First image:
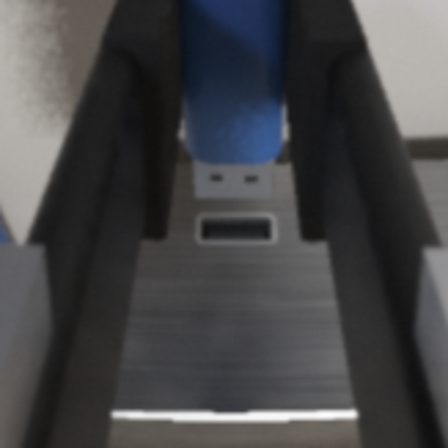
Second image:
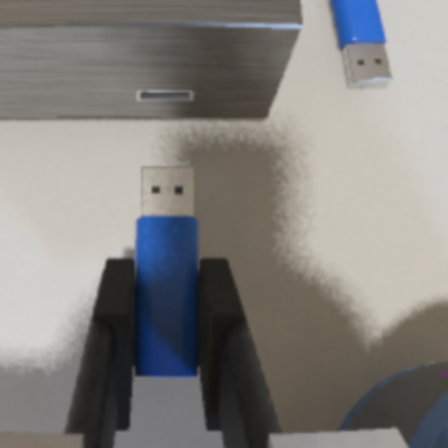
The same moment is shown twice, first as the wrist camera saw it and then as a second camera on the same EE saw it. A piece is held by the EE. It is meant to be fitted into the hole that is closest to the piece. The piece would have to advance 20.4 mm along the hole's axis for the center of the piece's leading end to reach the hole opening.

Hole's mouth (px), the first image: [236, 229]
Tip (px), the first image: [233, 187]
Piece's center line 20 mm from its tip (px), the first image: [234, 109]
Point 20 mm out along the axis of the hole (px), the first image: [236, 165]
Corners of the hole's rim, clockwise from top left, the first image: [201, 217], [271, 217], [272, 240], [200, 240]
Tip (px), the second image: [167, 169]
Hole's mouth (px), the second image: [165, 95]
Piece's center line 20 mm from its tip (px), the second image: [166, 254]
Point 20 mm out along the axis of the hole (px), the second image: [164, 173]
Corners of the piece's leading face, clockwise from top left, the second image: [141, 165], [193, 166], [192, 172], [141, 171]
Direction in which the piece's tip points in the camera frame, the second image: [0.01, -0.96, 0.27]
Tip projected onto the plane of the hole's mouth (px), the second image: [167, 88]
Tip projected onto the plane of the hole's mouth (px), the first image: [233, 251]
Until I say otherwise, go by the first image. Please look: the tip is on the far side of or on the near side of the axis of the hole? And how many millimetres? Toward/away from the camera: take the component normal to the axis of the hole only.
5 mm to the near side
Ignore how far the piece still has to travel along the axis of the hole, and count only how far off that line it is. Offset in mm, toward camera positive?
5 mm
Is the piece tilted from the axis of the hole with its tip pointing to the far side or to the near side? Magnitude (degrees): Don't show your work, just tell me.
0°
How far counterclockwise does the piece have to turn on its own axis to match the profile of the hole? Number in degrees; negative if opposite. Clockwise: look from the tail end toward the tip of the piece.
0
